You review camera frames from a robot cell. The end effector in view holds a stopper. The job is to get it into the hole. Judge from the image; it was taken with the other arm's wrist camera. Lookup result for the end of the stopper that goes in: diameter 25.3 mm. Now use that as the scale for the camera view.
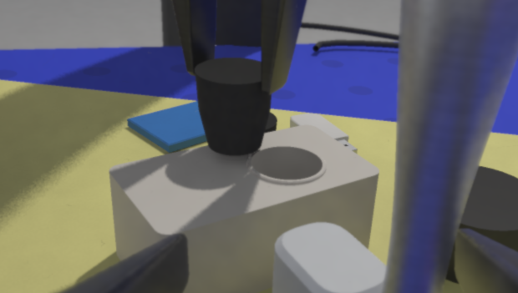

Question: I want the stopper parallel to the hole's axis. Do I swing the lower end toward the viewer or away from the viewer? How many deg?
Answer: 0°

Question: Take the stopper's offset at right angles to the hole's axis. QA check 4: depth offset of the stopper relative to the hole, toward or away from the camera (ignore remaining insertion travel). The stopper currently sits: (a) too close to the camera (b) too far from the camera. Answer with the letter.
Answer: b

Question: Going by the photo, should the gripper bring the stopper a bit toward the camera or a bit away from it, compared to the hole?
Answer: A bit toward the camera, 10 mm.

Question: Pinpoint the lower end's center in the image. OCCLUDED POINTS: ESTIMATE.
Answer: (235, 143)

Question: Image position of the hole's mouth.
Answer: (287, 162)

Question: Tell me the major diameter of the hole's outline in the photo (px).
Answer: 72 px

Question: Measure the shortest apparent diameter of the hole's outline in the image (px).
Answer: 33 px

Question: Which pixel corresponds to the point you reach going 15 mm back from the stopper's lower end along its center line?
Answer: (234, 105)

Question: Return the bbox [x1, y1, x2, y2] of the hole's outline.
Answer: [251, 146, 322, 179]

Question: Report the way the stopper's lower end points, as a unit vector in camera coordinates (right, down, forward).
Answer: [-0.08, 0.88, 0.47]

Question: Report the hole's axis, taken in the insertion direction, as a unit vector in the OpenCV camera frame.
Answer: [-0.10, 0.88, 0.46]

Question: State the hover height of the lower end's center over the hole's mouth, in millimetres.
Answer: 2 mm

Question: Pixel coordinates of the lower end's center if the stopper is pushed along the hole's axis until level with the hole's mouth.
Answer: (234, 147)

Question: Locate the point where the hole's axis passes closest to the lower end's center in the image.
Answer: (287, 158)
